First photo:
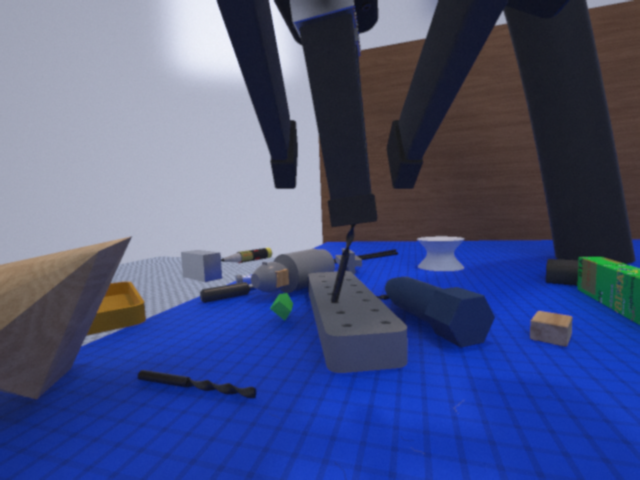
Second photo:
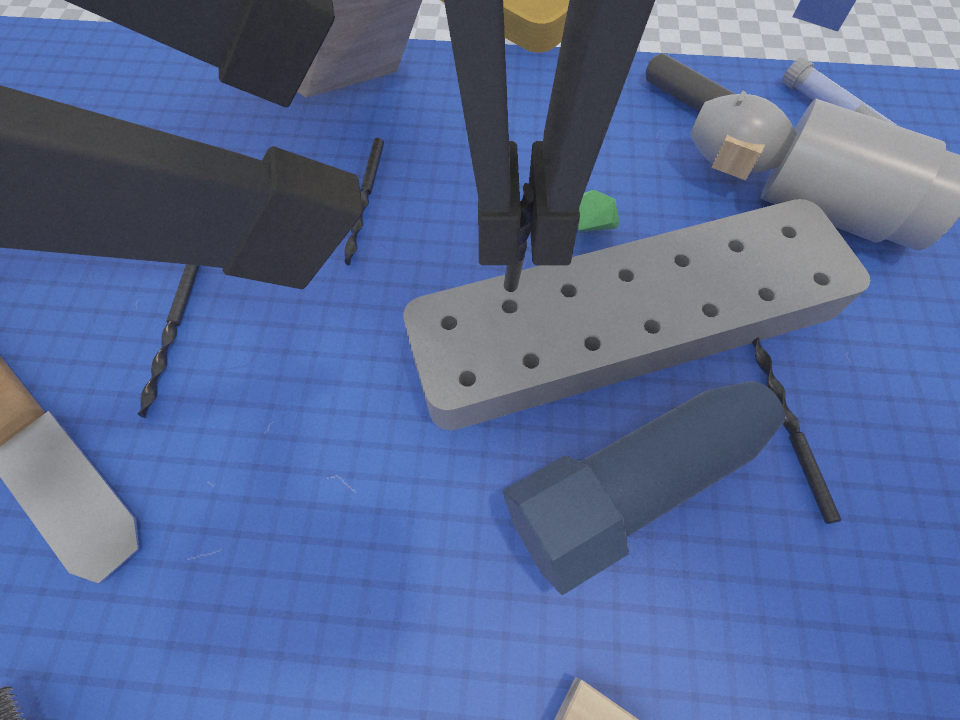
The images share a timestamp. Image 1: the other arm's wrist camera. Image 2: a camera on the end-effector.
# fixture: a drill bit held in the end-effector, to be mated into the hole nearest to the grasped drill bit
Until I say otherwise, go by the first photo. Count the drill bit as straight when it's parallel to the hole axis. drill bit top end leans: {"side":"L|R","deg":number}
{"side":"R","deg":15}
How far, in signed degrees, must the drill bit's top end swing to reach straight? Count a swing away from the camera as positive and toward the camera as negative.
+2°
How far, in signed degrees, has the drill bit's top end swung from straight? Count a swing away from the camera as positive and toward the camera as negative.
-2°
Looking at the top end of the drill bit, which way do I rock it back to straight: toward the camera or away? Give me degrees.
Away from the camera, 2°
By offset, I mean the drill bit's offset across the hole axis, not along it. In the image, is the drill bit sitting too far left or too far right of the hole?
Left
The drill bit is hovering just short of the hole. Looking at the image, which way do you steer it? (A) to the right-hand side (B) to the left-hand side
A
